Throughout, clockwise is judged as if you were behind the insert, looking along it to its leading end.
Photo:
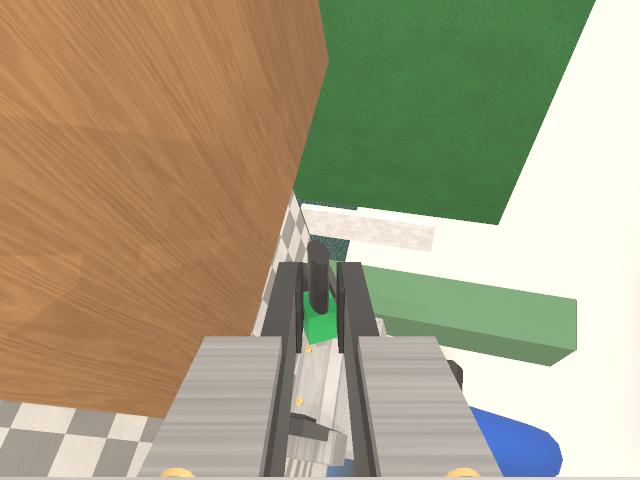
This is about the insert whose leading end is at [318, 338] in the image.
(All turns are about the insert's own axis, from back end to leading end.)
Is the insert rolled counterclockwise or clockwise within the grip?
counterclockwise
